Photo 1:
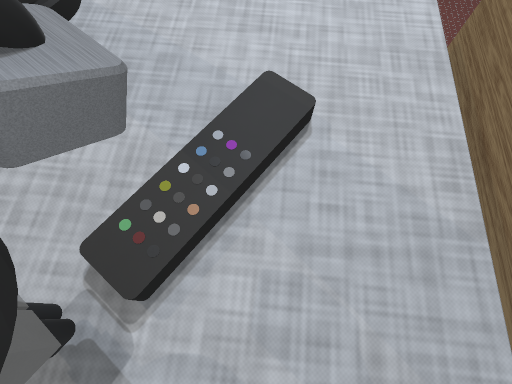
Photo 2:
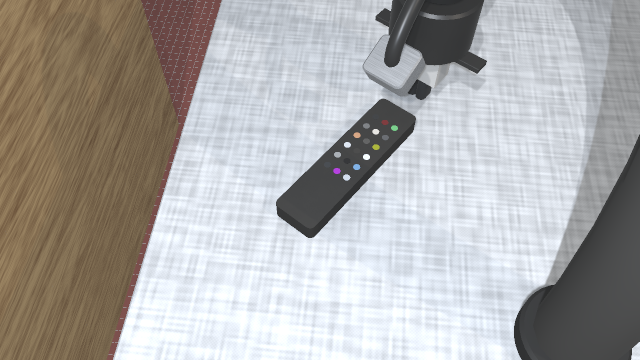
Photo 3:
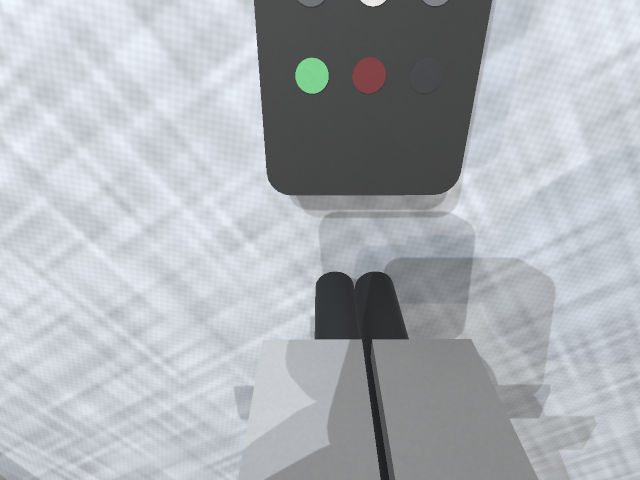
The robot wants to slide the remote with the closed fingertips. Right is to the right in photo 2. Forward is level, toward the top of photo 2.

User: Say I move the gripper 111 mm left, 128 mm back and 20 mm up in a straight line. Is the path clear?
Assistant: No
